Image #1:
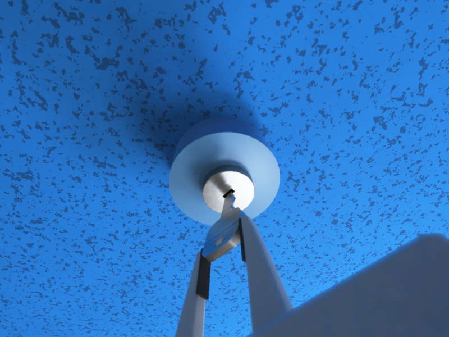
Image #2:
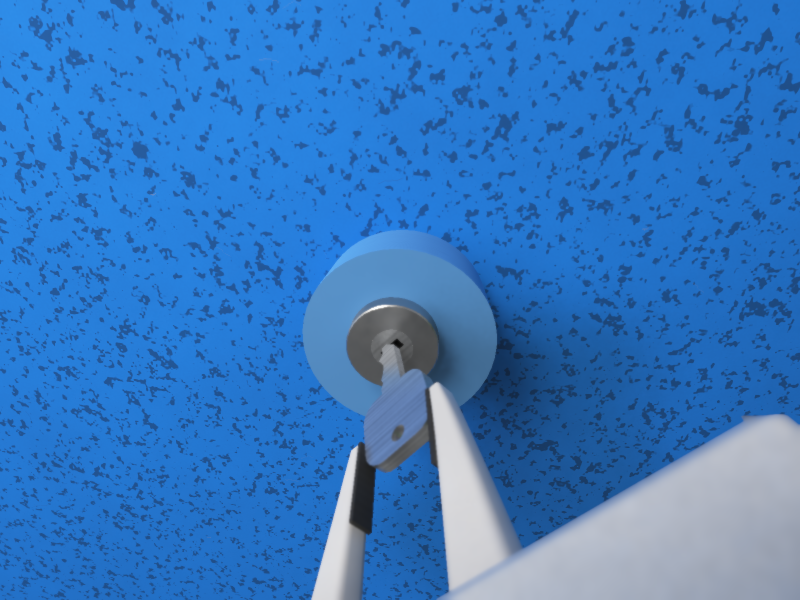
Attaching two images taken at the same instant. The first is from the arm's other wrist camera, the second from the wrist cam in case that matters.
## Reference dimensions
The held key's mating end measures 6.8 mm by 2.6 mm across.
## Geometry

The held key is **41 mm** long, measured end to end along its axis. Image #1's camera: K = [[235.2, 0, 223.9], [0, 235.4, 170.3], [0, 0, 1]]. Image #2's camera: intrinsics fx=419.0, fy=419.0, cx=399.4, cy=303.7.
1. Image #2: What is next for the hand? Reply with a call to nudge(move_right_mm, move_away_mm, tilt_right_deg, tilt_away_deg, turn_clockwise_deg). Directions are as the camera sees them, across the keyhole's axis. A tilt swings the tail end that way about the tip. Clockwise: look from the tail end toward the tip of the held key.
nudge(1.4, -0.1, -12, -2, 0)
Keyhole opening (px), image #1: (228,193)
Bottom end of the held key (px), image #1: (231,194)
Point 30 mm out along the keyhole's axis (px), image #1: (234,235)
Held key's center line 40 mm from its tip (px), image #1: (221,249)
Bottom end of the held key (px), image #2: (387,348)
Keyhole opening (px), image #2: (392,348)
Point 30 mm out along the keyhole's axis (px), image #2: (380,409)
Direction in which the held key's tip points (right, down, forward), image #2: [-0.12, -0.43, 0.89]
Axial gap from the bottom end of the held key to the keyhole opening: 0 mm
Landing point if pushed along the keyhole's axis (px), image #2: (387,348)
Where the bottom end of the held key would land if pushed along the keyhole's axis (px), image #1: (231,193)
